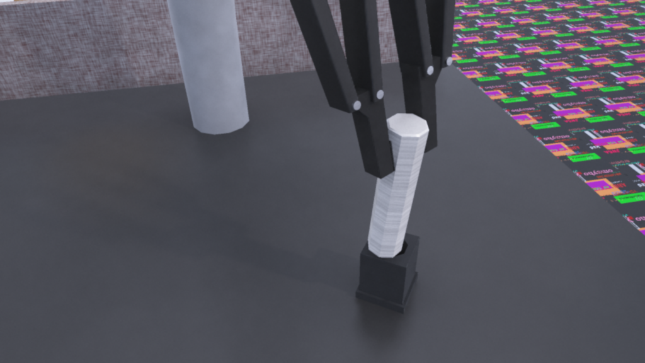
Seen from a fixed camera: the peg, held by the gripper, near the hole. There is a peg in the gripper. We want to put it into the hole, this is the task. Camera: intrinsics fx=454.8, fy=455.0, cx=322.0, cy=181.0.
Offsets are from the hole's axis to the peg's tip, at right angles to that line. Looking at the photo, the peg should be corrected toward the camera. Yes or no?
No

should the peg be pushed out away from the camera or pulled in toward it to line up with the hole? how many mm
pushed out away from the camera, 9.1 mm

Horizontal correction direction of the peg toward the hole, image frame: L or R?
R

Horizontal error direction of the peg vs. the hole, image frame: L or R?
L

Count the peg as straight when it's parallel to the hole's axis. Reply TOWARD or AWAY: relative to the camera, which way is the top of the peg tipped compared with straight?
TOWARD

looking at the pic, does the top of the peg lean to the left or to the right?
right
